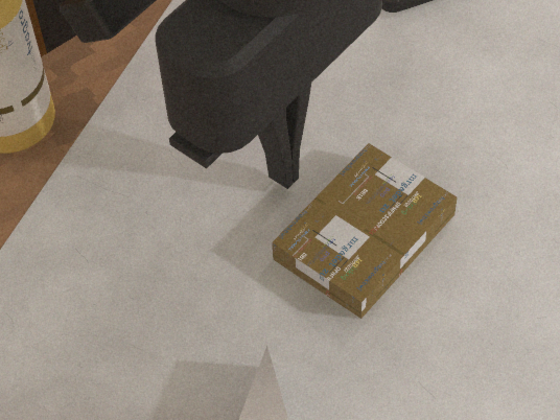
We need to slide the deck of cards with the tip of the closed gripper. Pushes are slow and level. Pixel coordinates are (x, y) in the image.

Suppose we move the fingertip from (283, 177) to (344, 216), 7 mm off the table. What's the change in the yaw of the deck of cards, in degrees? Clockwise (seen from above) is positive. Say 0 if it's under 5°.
0
